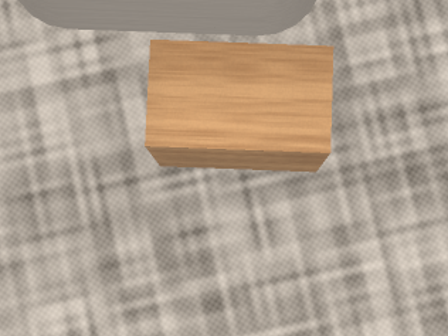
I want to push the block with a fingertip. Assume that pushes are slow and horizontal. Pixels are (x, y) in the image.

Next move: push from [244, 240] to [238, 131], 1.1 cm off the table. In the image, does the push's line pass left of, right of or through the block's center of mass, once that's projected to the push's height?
Through it

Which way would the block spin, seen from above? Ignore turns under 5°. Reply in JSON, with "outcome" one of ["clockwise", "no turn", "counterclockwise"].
{"outcome": "no turn"}
